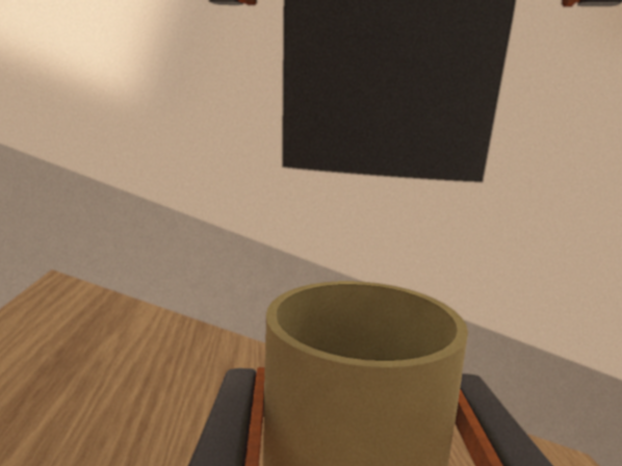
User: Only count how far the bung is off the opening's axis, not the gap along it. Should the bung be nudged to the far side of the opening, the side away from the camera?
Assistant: Yes
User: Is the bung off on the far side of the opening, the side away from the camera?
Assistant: No
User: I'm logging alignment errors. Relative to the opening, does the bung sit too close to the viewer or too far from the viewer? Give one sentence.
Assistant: It sits too close to the viewer.
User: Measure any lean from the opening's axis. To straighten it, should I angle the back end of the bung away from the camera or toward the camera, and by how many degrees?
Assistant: Toward the camera, 10 degrees
